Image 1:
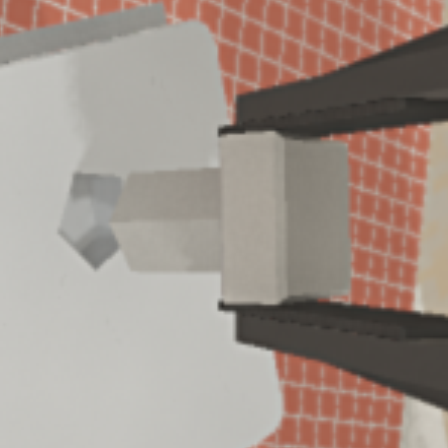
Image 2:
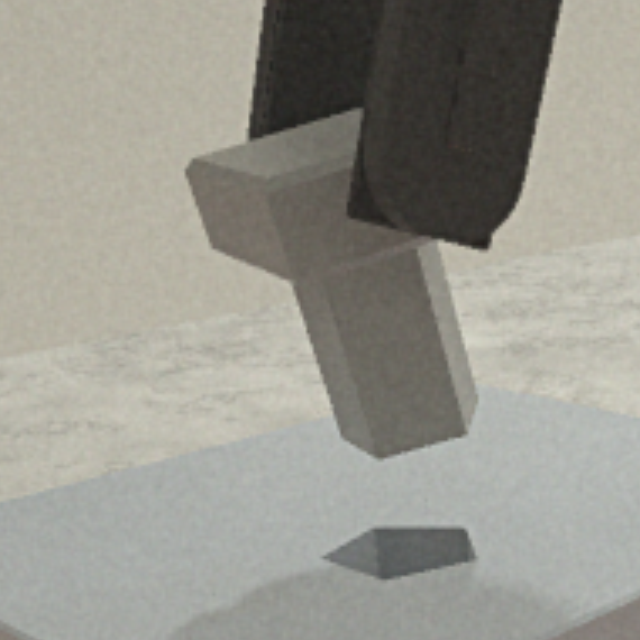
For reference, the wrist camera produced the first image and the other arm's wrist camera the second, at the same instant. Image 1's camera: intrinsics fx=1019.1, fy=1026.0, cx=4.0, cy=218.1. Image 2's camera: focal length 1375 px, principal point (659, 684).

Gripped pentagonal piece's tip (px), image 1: (139, 222)
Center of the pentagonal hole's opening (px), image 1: (97, 217)
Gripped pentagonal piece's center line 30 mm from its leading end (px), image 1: (318, 217)
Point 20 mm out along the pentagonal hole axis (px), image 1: (183, 216)
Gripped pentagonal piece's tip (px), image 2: (414, 426)
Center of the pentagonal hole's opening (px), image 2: (404, 550)
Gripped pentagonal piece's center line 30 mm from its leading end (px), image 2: (329, 138)
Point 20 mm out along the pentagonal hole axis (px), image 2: (385, 369)
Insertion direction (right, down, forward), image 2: [0.02, 0.90, 0.44]
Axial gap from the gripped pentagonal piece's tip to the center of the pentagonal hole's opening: 13.2 mm
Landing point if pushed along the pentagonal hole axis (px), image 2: (425, 542)
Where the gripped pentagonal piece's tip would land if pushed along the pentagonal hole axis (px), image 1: (84, 222)
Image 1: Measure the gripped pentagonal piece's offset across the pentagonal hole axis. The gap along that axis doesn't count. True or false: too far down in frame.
True
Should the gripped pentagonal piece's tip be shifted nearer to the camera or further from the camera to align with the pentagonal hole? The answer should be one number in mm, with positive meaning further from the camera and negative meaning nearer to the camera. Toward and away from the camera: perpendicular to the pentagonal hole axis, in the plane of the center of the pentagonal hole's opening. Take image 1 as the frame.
2.9
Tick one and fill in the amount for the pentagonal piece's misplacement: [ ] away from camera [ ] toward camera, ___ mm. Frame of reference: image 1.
Toward camera, 2.9 mm
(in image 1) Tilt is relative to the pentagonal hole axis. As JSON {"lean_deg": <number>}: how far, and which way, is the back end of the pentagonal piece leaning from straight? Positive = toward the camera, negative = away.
{"lean_deg": -12}
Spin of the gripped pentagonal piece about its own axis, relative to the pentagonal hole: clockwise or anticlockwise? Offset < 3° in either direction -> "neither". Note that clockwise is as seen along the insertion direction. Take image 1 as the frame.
Clockwise
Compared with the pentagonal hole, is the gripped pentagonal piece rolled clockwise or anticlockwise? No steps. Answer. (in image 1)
Clockwise
